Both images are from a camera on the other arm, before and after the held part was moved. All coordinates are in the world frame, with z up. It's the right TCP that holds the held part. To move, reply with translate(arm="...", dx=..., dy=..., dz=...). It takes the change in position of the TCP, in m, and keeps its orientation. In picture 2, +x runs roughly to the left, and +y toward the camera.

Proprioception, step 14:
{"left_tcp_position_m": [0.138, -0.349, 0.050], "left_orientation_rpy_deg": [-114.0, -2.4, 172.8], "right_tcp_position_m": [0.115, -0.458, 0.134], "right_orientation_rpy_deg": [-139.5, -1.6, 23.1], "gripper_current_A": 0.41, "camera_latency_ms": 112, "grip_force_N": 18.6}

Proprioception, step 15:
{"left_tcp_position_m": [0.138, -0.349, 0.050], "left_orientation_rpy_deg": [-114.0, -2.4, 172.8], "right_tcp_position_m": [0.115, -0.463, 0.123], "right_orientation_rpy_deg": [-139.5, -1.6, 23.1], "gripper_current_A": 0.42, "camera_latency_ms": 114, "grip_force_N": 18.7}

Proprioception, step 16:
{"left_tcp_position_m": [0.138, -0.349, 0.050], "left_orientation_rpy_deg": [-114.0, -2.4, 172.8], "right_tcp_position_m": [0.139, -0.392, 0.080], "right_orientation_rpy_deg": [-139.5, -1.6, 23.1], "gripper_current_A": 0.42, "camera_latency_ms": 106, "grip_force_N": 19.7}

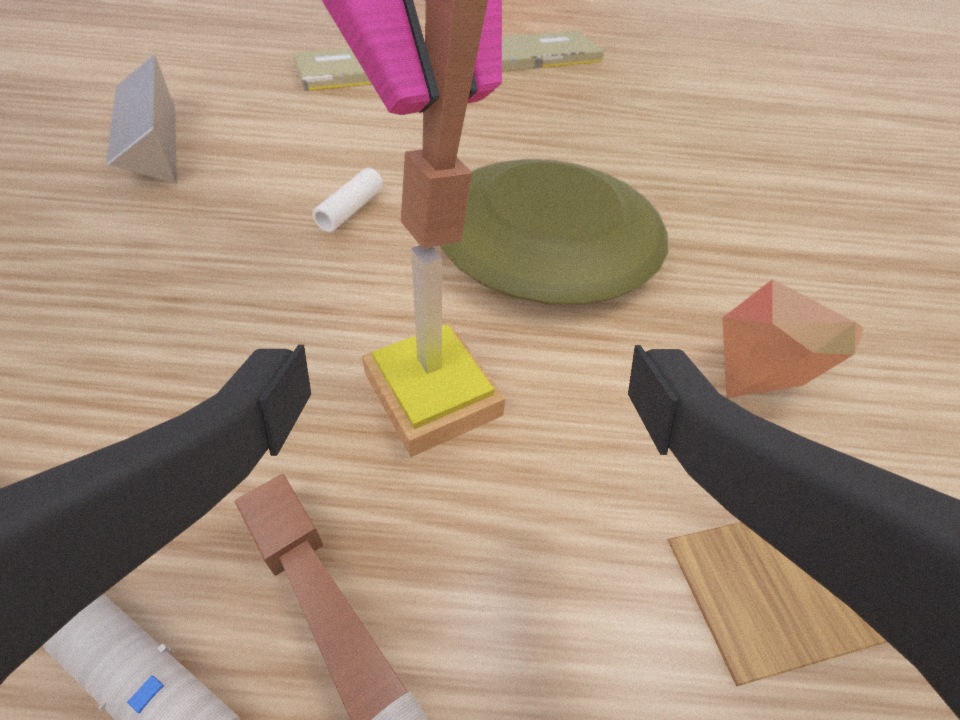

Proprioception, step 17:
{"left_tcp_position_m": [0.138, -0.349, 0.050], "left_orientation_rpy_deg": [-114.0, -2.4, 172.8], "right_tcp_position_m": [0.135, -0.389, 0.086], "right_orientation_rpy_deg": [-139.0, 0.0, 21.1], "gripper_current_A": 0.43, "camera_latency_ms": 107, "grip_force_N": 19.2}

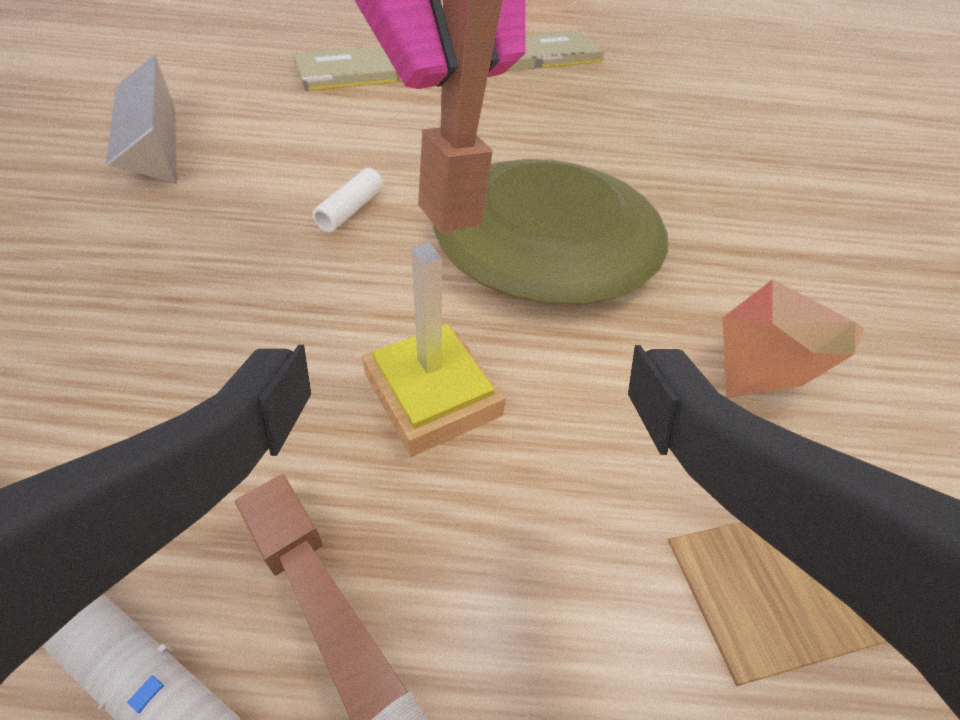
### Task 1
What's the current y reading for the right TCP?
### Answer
-0.389 m
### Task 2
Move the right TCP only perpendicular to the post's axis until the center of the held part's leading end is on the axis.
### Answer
translate(arm="right", dx=0.006, dy=0.004, dz=0.000)
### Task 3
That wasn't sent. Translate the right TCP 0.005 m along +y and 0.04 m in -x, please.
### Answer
translate(arm="right", dx=-0.040, dy=0.005, dz=0.000)
